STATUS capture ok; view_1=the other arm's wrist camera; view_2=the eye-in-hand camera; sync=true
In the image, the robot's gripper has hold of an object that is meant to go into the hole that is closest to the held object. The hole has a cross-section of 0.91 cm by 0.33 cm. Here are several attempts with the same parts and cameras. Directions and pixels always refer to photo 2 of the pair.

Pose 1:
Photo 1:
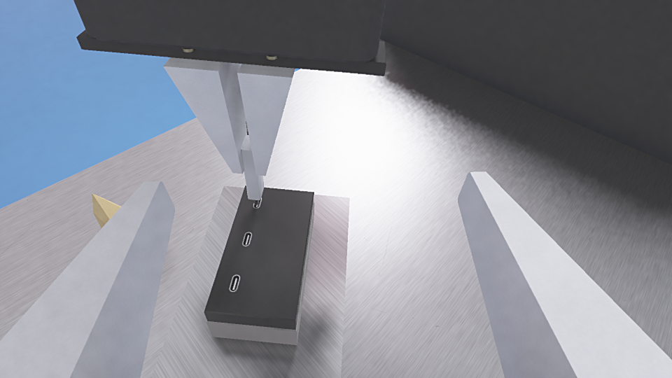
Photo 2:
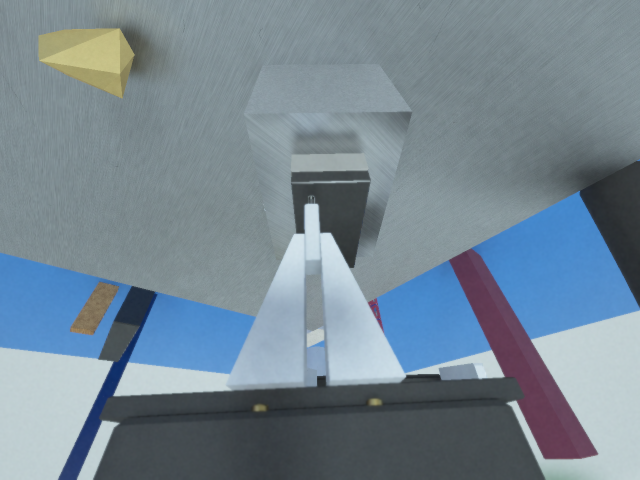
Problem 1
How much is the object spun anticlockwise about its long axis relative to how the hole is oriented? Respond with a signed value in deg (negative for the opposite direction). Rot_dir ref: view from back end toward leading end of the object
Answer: 0.0
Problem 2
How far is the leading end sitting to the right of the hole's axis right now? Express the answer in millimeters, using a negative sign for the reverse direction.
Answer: 0.0
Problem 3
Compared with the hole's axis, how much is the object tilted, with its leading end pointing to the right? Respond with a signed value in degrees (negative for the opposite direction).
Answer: 0.0
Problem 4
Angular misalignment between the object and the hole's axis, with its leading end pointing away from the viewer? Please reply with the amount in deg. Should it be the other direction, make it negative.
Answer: 0.0
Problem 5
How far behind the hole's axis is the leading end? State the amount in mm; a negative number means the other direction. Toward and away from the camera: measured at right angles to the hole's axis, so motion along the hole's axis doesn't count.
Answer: 0.0

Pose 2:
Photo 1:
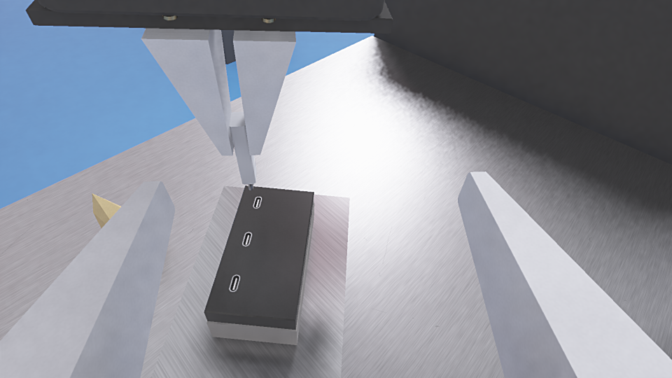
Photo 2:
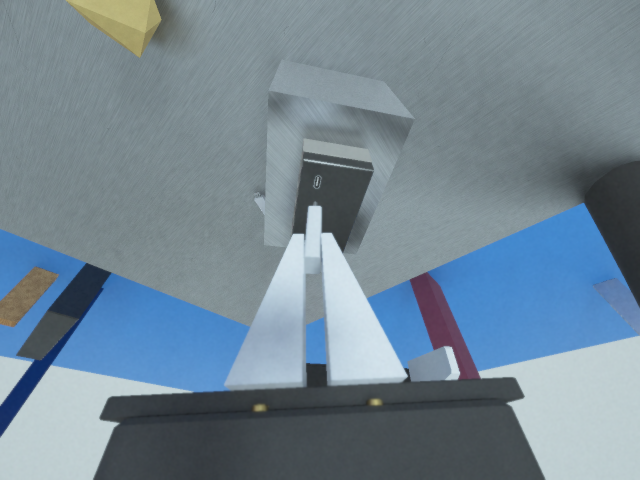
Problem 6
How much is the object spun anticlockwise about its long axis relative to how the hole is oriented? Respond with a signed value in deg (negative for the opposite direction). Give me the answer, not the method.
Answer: 10.3
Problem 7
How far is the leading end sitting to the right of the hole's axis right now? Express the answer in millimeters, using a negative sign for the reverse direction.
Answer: -1.8
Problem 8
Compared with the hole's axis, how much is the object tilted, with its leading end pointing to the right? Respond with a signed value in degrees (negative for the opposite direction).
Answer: 2.8
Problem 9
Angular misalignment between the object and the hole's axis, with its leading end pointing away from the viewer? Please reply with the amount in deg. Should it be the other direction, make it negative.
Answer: 1.3
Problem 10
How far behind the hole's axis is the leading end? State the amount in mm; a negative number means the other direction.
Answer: 4.7

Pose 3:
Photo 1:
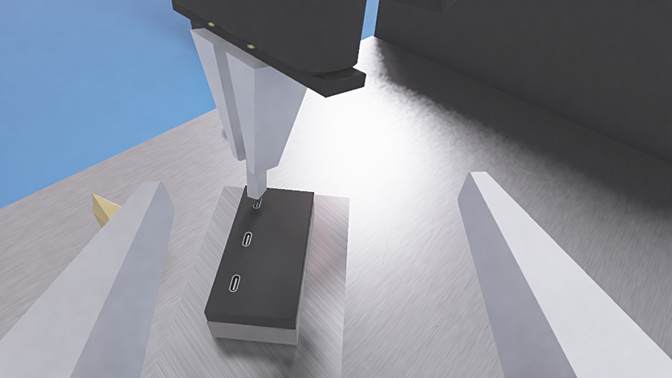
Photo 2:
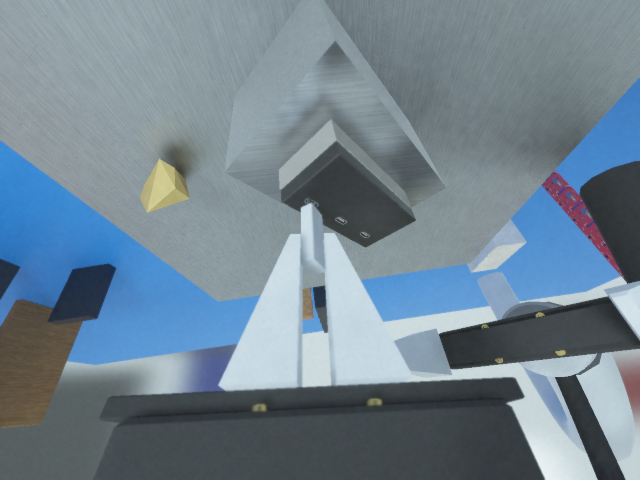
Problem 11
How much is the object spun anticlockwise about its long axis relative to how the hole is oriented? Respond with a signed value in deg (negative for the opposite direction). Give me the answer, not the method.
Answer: -14.7
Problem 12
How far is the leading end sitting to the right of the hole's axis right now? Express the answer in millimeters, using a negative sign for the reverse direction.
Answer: -0.1
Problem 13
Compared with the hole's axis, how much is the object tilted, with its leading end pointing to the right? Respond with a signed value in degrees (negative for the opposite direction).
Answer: 3.9
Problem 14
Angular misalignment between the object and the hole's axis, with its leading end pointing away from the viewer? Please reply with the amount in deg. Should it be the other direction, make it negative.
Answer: 7.8
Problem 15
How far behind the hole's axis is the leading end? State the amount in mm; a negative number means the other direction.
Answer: -0.1

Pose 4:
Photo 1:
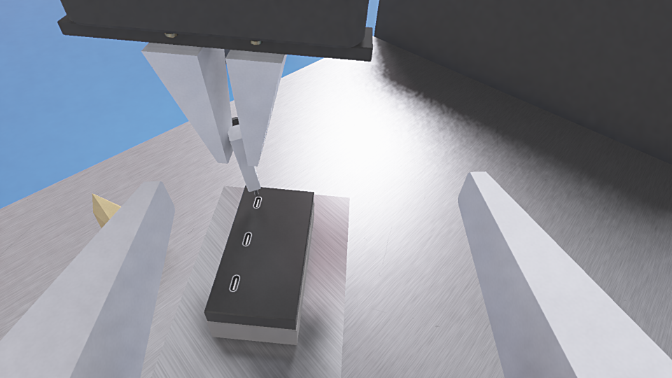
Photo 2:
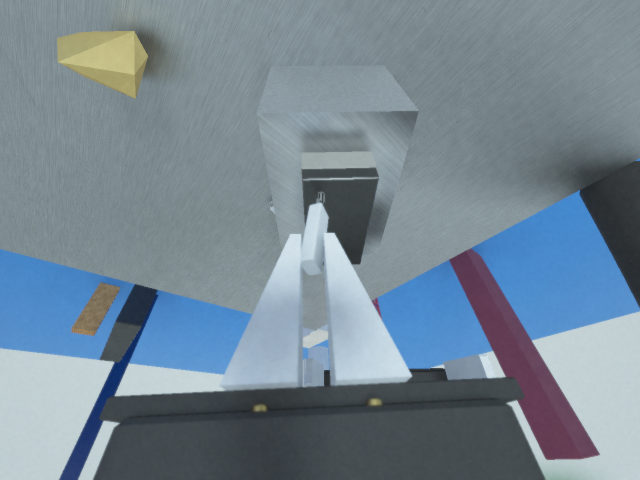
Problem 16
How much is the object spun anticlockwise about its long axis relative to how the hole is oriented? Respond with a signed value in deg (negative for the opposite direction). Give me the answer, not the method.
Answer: 21.9
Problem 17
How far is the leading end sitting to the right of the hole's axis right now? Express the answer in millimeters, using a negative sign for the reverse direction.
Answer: -0.6
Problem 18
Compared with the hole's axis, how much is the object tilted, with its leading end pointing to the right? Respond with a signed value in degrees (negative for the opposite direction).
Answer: 8.5
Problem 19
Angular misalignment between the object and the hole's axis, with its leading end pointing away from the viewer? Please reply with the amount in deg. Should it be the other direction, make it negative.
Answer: -0.8
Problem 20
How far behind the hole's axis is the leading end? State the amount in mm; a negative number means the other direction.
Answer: -2.2
